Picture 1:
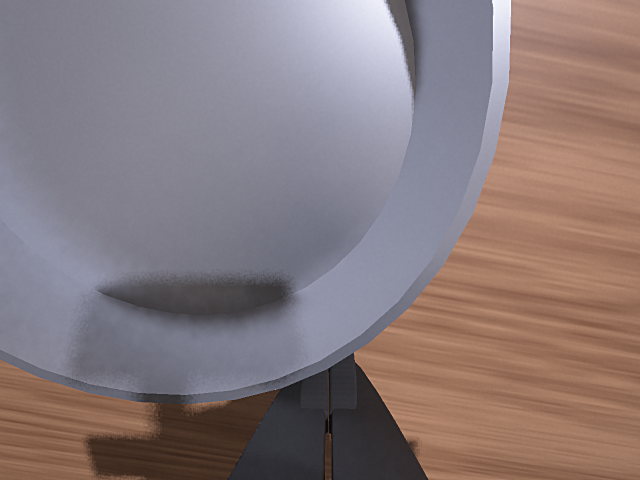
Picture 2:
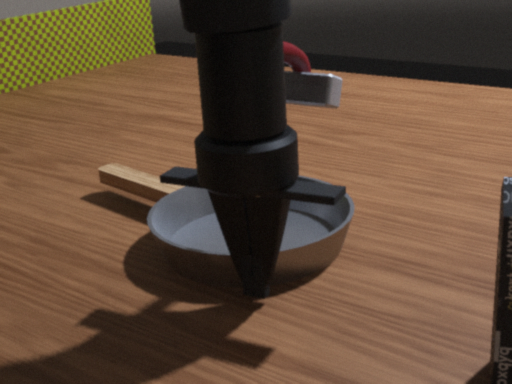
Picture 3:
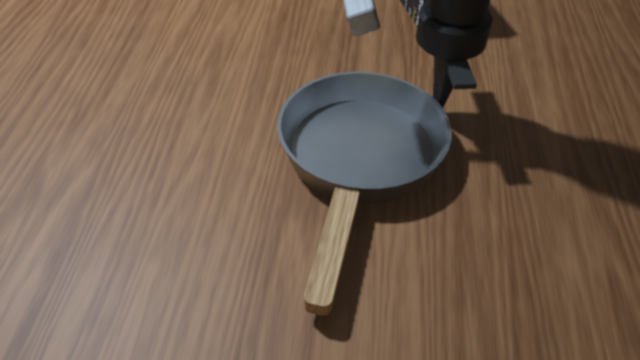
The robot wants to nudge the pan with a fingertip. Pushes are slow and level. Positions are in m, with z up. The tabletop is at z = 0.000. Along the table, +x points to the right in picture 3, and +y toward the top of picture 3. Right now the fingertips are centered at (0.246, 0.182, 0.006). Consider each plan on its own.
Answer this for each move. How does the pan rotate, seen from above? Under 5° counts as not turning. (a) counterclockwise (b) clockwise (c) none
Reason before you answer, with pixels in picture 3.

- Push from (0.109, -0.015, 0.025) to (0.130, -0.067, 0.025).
Center of mass: (360, 147)
Path: (304, 246) to (330, 301)
Looking along the push, its line passes 0.101 m right of the center of mass.
Pushing on the right turns it counterclockwise.
Answer: a

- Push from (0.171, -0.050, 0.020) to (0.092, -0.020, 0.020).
Center of mass: (360, 147)
Path: (382, 286) to (284, 254)
Looking along the push, its line passes 0.156 m left of the center of mass.
Pushing on the left turns it clockwise.
Answer: b

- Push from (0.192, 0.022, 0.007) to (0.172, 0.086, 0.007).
Center of mass: (360, 147)
Path: (398, 226) to (372, 174)
The line of the push goes through the center of mass.
That leaves almost no lever to turn it.
Answer: c

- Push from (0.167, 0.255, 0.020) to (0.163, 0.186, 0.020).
Center of mass: (360, 147)
Path: (360, 58) to (359, 97)
Looking along the push, its line passes 0.003 m right of the center of mass.
That leaves almost no lever to turn it.
Answer: c

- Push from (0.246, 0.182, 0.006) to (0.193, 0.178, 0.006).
Center of mass: (360, 147)
Path: (435, 111) to (386, 112)
Looking along the push, its line passes 0.055 m right of the center of mass.
Pushing on the right turns it counterclockwise.
Answer: a

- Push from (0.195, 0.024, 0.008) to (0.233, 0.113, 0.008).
Center of mass: (360, 147)
Path: (402, 223) to (431, 154)
Looking along the push, its line passes 0.067 m right of the center of mass.
Pushing on the right turns it counterclockwise.
Answer: a
